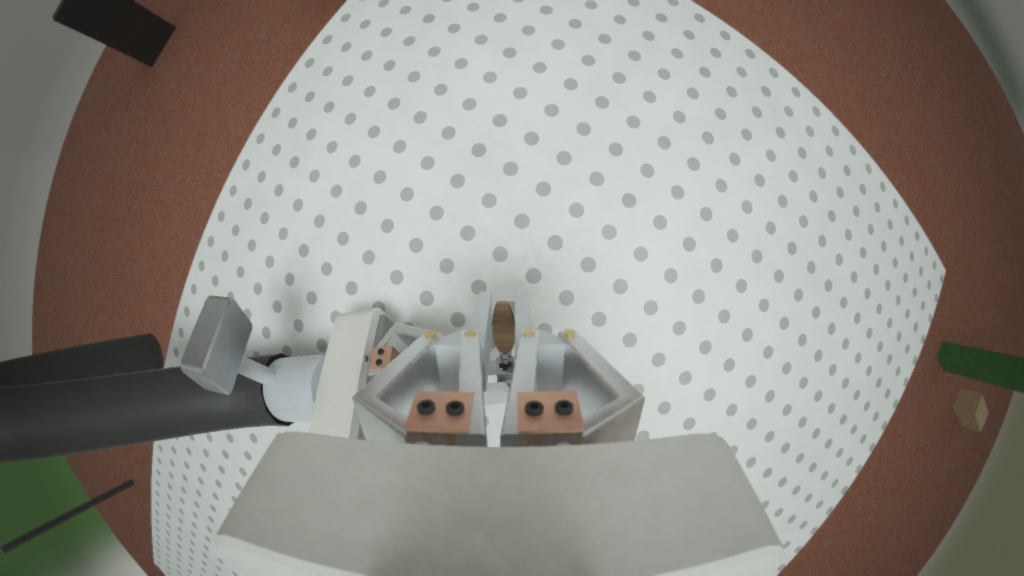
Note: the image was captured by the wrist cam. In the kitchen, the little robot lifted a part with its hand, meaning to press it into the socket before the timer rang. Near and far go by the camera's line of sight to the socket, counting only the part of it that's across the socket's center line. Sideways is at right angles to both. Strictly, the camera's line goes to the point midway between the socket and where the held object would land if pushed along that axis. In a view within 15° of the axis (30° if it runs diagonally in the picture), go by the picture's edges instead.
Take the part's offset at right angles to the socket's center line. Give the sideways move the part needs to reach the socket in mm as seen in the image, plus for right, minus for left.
-1.6 mm

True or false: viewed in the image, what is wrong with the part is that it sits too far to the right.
True

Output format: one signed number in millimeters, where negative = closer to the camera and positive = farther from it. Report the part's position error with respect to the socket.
1.6

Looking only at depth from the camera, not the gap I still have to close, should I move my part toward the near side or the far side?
Toward the near side.

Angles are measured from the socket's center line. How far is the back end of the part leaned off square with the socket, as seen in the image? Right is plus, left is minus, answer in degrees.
9°
